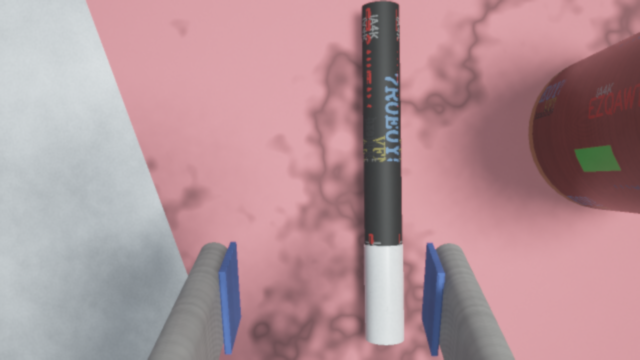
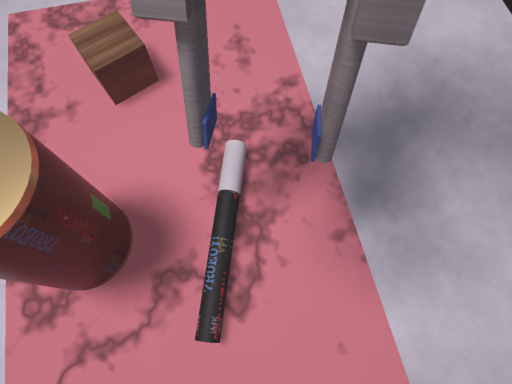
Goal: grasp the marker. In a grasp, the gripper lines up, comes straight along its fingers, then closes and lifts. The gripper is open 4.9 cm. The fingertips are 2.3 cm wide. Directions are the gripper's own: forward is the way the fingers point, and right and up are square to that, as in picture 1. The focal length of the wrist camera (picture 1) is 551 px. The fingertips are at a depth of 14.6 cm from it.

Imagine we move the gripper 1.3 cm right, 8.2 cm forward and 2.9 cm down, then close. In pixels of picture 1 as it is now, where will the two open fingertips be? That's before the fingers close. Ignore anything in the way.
(305, 241) and (421, 241)

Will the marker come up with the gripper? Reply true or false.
true
